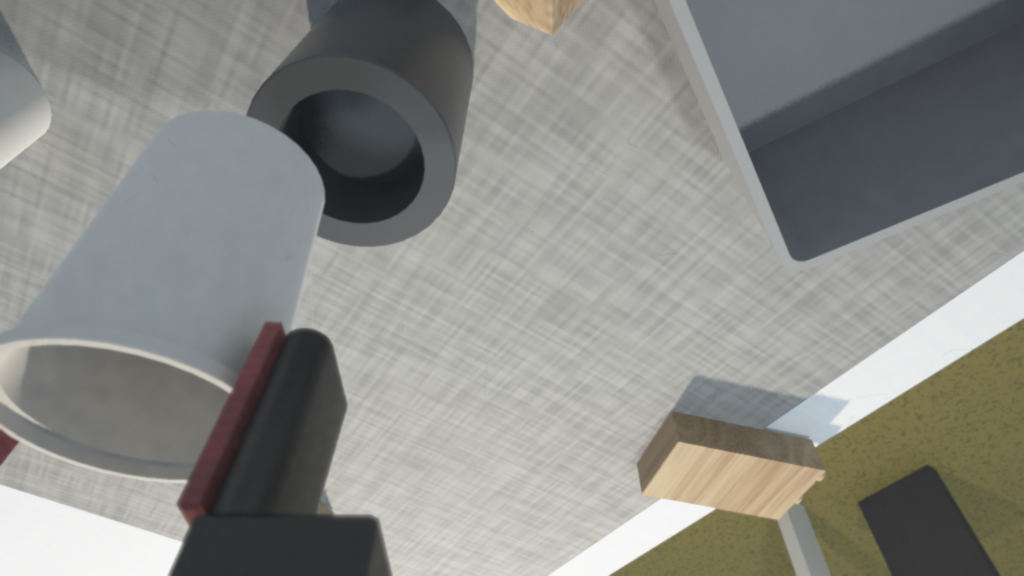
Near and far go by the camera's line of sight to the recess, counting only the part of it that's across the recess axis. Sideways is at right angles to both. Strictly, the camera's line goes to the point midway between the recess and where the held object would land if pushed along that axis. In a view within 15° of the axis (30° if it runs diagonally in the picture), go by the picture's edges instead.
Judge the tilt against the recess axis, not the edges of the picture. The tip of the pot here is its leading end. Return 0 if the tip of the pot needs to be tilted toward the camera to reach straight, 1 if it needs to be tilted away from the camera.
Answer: 1
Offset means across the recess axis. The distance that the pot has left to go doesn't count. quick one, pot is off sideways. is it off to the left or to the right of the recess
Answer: to the left
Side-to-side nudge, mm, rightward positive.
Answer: 15 mm
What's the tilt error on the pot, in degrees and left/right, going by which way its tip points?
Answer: 7° left
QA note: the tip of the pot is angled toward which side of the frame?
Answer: Left
